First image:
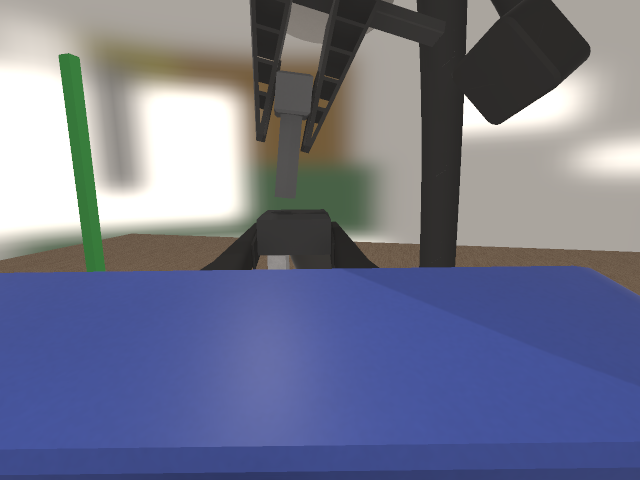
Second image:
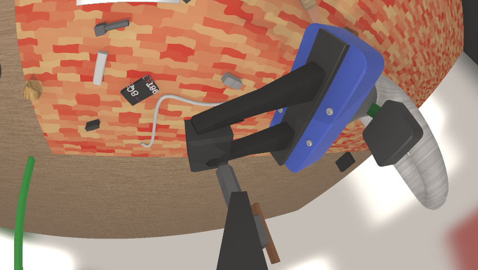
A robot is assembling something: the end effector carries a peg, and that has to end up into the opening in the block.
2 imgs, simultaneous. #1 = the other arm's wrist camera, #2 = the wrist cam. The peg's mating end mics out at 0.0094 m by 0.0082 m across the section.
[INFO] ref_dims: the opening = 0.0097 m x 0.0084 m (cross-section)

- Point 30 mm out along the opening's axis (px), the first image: [279, 137]
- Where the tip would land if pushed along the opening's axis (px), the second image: [220, 159]
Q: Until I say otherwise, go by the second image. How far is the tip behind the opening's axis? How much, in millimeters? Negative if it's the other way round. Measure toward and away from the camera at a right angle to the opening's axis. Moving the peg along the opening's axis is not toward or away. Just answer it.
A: -1
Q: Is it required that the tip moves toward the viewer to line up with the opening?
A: No
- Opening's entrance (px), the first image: [281, 212]
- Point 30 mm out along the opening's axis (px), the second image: [229, 213]
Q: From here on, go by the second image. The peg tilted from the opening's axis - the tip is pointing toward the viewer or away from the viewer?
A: Away
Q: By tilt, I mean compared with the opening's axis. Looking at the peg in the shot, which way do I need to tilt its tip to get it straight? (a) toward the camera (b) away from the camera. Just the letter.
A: a
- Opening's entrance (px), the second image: [213, 162]
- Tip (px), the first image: [284, 197]
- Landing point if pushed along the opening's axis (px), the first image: [285, 213]
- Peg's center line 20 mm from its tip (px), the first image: [289, 145]
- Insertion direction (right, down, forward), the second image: [-0.30, -0.76, 0.58]
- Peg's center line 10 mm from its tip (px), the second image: [229, 185]
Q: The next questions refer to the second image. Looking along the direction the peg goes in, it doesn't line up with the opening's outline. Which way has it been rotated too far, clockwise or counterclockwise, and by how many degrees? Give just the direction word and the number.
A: counterclockwise 5
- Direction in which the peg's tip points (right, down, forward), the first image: [-0.09, 0.98, 0.17]
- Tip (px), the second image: [224, 169]
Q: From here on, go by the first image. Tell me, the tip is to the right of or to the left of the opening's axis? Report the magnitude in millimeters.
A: 2 mm right
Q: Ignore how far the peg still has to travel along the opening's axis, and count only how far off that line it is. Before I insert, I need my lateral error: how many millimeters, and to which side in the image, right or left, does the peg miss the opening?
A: 2 mm, right
